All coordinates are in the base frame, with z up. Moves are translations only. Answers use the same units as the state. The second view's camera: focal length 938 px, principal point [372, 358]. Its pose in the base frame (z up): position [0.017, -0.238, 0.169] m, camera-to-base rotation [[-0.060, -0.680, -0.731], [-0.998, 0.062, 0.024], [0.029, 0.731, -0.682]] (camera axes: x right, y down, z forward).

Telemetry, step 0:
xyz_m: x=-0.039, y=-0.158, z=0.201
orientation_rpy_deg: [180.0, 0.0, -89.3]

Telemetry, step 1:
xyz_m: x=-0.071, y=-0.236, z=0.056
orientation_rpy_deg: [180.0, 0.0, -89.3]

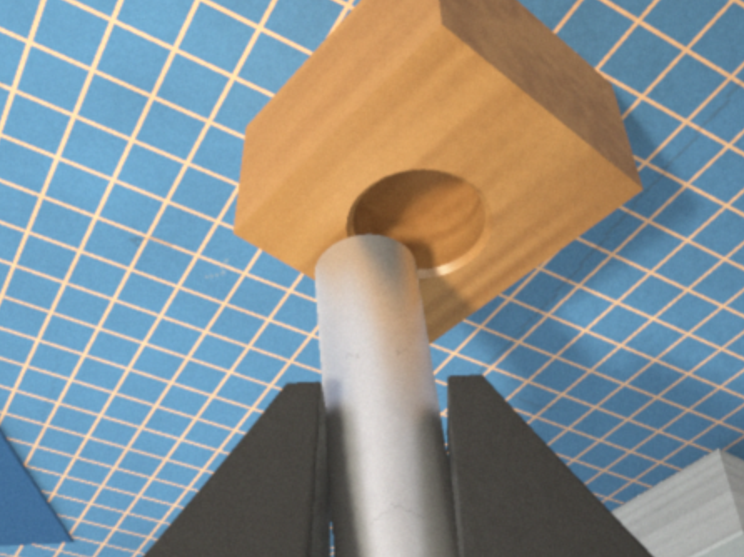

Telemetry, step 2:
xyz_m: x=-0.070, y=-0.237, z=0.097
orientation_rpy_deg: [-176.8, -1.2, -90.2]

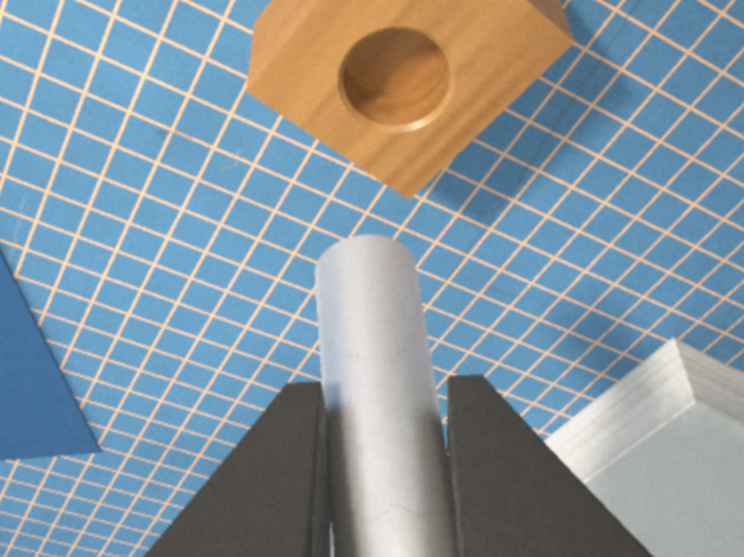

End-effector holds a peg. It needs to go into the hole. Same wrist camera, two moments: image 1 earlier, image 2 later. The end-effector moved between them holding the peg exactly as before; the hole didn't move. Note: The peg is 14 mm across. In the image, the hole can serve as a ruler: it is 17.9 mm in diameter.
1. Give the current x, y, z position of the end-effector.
x=-0.070, y=-0.237, z=0.097

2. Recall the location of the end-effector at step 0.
x=-0.039, y=-0.158, z=0.201

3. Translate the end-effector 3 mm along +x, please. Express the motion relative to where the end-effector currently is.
x=0.003, y=0.000, z=0.000
